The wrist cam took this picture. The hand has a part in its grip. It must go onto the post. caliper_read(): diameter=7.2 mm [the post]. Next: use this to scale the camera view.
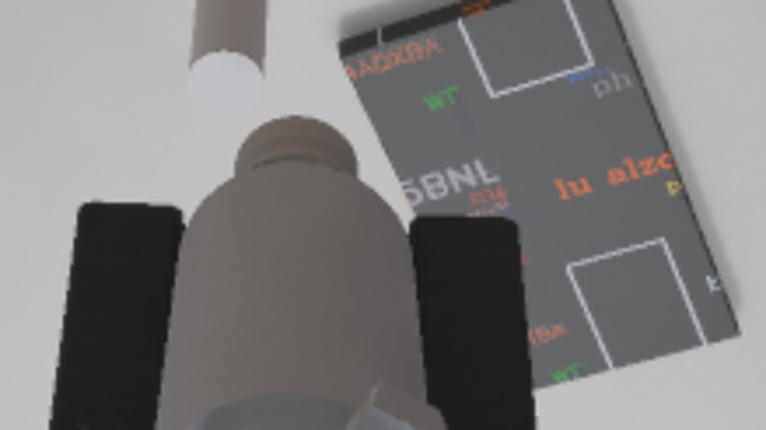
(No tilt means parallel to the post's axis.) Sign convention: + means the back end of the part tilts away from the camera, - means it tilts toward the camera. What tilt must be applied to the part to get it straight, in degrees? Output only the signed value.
+11
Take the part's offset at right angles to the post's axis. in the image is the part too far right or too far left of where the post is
too far right
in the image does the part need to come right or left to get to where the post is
left
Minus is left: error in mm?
6.9 mm
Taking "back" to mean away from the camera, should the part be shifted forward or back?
forward
